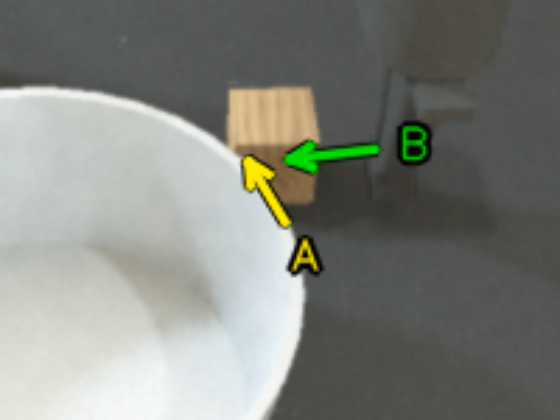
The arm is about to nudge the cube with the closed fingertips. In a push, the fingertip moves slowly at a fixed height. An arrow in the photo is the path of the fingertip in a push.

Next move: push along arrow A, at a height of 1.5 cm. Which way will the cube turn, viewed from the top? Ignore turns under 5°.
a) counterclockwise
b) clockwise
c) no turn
b

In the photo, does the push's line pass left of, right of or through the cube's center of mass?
Left of it

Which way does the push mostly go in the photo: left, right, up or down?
up

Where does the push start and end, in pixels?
From [285, 222] to [248, 161]
